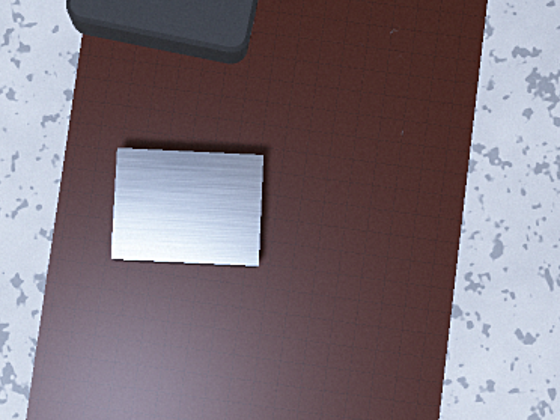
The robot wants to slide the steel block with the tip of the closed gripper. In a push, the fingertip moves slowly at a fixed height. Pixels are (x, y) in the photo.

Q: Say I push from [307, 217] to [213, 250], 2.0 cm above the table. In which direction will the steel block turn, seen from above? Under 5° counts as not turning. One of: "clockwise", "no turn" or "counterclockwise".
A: clockwise
